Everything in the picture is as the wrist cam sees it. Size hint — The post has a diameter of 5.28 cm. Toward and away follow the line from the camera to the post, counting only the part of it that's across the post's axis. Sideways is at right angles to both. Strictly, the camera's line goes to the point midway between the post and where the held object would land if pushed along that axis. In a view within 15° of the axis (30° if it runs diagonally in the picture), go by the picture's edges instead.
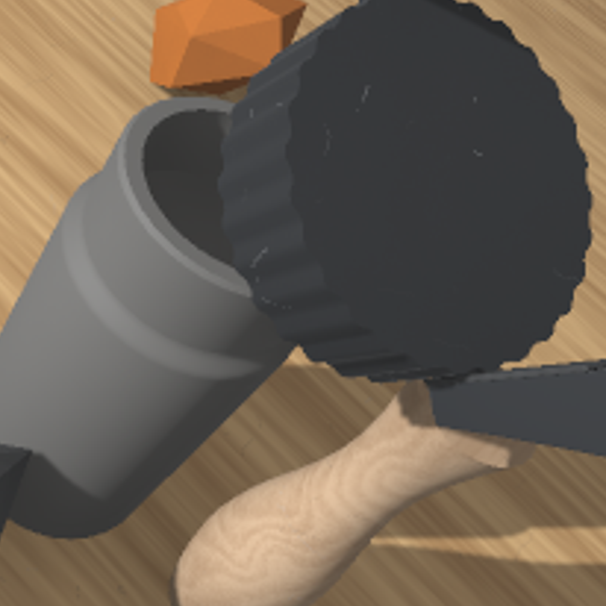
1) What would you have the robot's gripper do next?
Swing the grasped part's top 19 deg to the left and 18 deg further from the camera, pivoting on its lower end. Move the grasped part 20 mm to the left and 14 mm further from the camera. Then slide it straight on.

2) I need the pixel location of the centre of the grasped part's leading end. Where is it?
(370, 205)

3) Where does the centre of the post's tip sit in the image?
(242, 189)

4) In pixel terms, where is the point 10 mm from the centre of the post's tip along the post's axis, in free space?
(267, 154)

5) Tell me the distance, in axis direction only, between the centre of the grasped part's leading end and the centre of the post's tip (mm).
24

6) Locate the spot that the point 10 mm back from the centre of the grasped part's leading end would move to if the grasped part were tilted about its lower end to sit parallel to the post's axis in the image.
(407, 165)
